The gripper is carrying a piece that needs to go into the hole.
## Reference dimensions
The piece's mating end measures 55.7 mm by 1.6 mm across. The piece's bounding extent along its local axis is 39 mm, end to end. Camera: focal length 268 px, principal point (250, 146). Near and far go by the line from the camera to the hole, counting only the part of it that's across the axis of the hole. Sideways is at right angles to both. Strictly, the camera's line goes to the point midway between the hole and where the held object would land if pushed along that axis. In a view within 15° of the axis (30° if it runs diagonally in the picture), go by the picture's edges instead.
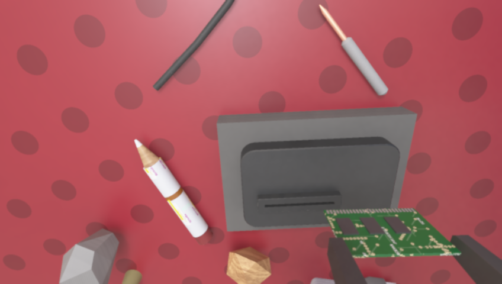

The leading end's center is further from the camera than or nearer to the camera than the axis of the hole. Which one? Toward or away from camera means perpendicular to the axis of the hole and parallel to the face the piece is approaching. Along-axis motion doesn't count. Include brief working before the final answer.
Leading end at (368, 210), hole at (299, 204)
Gap along the axis ≈ 43.6 mm
Pushed straight in, it lands at (344, 175)
Its miss has a component of 9.3 px nearer to the camera
Scale that way ≈ 1.07 px/mm
Offset = 9.3 / 1.07 = 8.7 mm
=> nearer
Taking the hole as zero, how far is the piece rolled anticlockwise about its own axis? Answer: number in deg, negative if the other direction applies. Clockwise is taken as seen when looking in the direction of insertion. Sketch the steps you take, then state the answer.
Across its leading end, its midline runs from (324, 211) to (412, 209)
Matched to the hole, that would run from (324, 212) to (412, 207)
So it's rolled about 2° clockwise
=> -2
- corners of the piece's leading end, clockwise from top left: (324, 209), (412, 207), (411, 210), (324, 212)
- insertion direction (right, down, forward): [-0.02, -0.39, 0.92]
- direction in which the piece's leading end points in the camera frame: [-0.02, -0.34, 0.94]
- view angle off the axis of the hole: 37°
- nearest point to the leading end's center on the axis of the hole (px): (312, 244)
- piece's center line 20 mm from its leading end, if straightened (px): (384, 232)
